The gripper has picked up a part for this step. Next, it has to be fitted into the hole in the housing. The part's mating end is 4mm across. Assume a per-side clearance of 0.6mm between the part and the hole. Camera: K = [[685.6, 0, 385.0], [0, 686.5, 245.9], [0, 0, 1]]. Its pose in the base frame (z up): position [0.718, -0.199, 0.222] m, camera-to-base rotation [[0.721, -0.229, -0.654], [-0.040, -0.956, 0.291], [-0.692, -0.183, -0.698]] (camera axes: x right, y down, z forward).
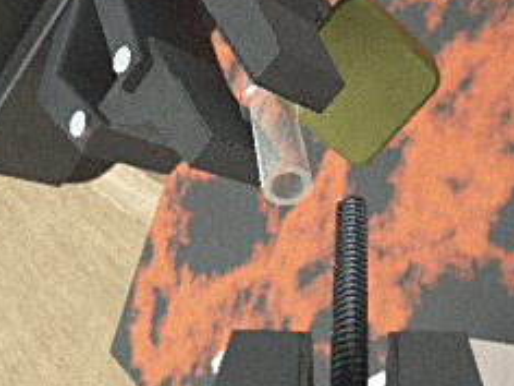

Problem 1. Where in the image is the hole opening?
(287, 185)

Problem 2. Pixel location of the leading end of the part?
(351, 205)

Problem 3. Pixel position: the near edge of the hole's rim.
(284, 172)

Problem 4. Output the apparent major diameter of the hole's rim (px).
34 px

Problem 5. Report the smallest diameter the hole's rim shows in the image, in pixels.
27 px

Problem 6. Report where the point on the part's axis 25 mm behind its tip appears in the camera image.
(349, 371)

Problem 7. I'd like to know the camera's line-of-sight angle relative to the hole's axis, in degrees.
39°

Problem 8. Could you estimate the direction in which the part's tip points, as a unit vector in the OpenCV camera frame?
[-0.03, -0.70, 0.71]

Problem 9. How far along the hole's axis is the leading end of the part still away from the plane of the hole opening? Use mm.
19 mm

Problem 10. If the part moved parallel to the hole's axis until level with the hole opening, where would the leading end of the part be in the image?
(327, 122)

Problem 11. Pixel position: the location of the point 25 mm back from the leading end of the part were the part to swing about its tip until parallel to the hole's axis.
(398, 366)

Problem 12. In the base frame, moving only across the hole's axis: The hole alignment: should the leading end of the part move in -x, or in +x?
-x

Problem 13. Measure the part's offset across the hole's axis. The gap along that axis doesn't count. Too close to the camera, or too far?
Too close.

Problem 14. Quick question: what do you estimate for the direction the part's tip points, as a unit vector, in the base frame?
[-0.33, 0.88, -0.35]

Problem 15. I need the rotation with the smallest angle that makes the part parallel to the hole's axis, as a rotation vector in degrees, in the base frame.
[7, 5, 7]

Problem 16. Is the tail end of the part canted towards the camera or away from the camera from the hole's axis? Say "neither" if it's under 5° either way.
neither

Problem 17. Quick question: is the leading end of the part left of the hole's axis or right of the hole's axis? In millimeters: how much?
Right, 8 mm

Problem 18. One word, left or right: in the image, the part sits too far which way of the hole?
right

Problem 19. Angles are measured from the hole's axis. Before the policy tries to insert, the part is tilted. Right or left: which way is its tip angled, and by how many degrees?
Right, 11 degrees

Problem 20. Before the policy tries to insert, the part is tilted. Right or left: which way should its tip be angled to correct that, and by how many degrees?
Left, 11 degrees
